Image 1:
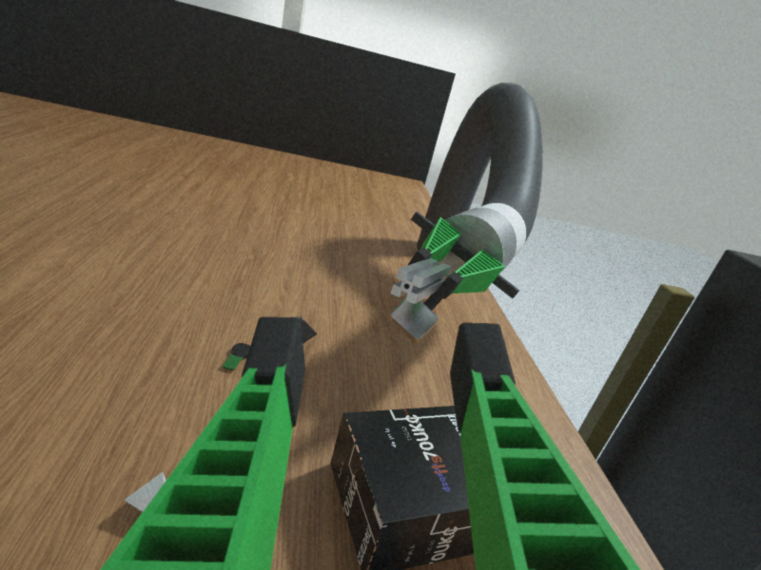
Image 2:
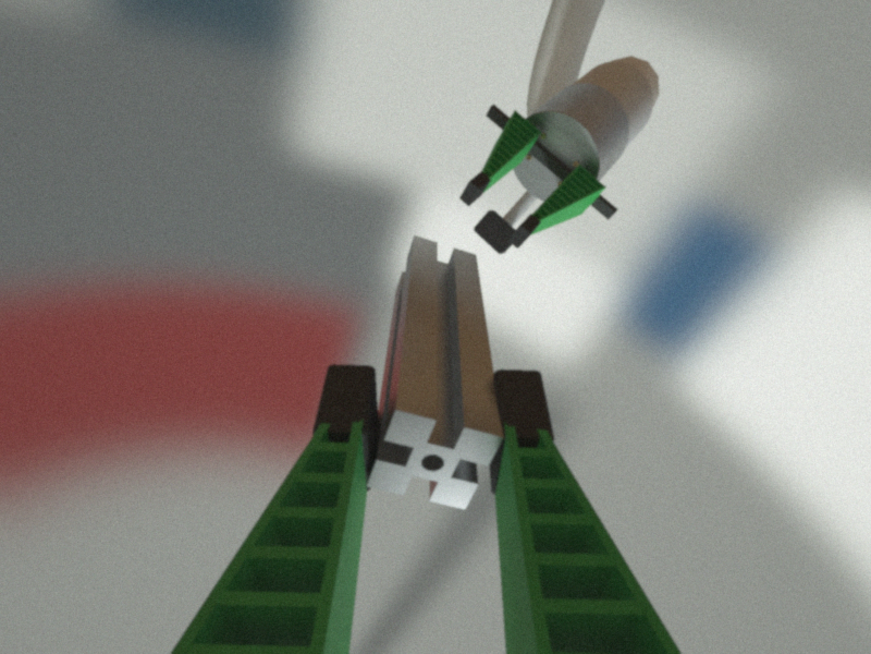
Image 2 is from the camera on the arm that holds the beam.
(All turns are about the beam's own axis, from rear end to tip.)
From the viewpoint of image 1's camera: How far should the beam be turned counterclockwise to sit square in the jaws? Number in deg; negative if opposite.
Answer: -17

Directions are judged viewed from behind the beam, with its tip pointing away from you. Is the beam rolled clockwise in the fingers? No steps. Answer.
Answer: yes

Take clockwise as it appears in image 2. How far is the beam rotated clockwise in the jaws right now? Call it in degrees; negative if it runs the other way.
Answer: 17
